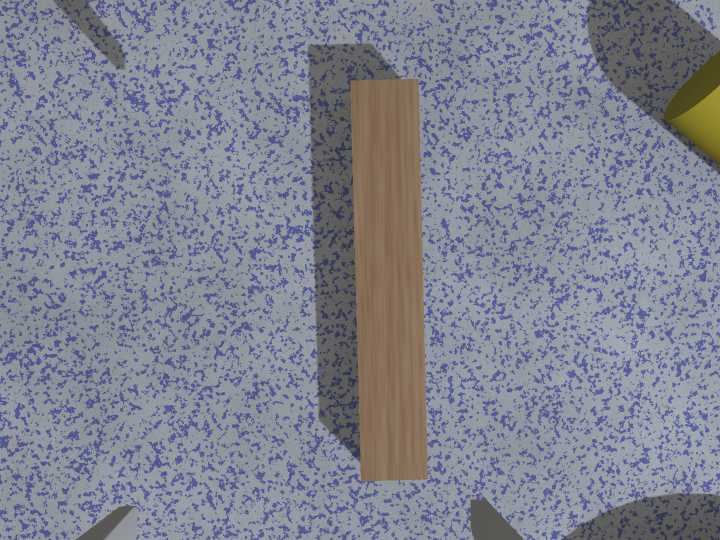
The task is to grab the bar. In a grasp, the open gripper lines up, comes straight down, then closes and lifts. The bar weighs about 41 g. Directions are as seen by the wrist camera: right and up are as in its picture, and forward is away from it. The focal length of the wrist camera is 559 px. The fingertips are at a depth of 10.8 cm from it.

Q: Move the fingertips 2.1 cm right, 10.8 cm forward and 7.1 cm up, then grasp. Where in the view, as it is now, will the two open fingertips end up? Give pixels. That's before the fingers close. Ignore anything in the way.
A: [303, 211] and [468, 209]

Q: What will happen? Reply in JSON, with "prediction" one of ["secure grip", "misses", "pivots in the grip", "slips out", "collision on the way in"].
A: {"prediction": "secure grip"}
